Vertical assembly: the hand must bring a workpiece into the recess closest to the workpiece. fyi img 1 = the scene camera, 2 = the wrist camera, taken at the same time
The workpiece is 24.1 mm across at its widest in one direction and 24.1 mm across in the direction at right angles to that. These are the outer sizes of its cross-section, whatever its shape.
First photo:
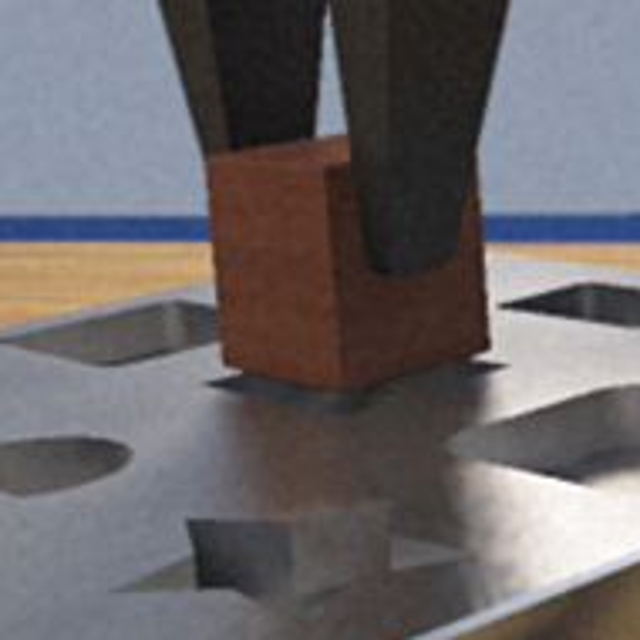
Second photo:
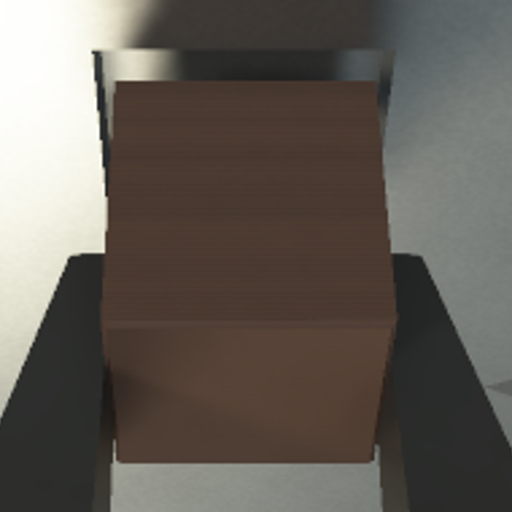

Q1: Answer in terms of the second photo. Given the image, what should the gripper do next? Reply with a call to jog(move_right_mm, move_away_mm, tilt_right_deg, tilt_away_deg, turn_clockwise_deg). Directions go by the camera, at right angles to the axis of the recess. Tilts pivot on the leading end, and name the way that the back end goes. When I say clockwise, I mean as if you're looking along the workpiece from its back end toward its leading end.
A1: jog(-0.1, 0.3, 0, 0, 0)

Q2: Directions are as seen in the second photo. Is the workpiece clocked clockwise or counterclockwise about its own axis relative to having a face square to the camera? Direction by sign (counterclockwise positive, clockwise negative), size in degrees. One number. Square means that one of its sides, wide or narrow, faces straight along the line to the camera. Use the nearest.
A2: -1

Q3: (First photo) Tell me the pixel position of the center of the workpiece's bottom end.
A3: (356, 360)

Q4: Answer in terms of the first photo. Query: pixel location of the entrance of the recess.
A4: (355, 375)

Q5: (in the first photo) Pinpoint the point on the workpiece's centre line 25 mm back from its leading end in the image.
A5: (340, 163)

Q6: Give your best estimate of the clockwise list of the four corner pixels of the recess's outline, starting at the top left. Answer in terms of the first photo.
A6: (198, 384), (369, 339), (513, 365), (338, 417)

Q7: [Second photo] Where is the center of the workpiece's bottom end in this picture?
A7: (243, 158)

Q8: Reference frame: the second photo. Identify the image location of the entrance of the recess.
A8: (242, 146)

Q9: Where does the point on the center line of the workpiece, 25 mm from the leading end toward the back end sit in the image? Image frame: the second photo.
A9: (246, 379)

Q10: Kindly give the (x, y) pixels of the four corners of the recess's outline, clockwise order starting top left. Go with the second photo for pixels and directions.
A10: (91, 50), (396, 50), (372, 230), (108, 230)

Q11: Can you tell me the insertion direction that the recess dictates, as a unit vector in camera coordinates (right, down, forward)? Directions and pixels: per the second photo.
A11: [0.00, -0.77, 0.64]

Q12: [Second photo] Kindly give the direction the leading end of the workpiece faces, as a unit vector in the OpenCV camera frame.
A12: [0.00, -0.77, 0.64]

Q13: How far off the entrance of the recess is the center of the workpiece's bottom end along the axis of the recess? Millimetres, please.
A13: 1.8 mm

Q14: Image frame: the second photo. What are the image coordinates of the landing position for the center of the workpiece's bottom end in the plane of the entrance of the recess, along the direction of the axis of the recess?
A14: (243, 144)

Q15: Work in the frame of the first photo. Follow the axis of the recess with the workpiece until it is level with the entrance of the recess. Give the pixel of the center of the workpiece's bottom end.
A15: (357, 374)
